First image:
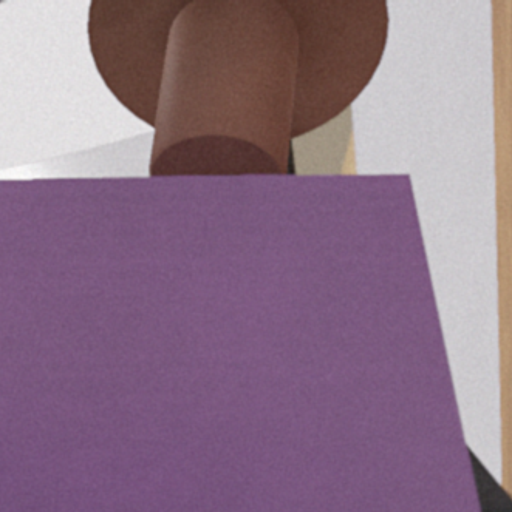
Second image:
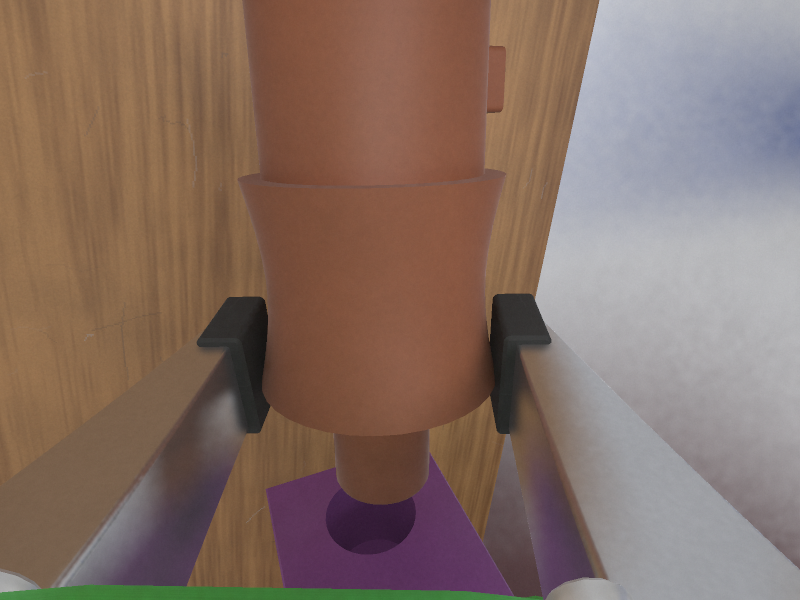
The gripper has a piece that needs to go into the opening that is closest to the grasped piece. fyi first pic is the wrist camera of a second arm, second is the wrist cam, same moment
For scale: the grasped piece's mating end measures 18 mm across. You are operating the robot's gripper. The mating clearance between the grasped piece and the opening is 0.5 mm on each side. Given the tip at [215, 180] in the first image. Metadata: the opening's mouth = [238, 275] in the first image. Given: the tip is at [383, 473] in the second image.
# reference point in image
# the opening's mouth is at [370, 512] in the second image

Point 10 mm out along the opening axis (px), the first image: [232, 212]
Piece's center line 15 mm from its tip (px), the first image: [227, 89]
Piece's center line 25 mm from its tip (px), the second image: [379, 356]
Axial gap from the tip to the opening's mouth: 13 mm
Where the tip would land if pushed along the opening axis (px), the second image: [386, 517]
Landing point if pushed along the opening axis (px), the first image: [223, 263]
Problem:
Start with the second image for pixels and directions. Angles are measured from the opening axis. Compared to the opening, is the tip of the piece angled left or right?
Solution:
Left.
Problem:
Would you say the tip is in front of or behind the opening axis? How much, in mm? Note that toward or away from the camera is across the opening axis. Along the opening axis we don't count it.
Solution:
In front, 2 mm
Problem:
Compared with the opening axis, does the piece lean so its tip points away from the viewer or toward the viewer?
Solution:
Toward
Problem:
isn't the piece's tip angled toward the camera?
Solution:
yes
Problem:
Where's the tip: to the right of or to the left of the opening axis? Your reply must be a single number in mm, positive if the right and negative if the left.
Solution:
3
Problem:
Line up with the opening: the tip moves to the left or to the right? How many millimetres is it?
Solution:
Left, 3 mm
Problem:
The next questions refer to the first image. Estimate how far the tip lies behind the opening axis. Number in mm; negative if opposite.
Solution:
-3
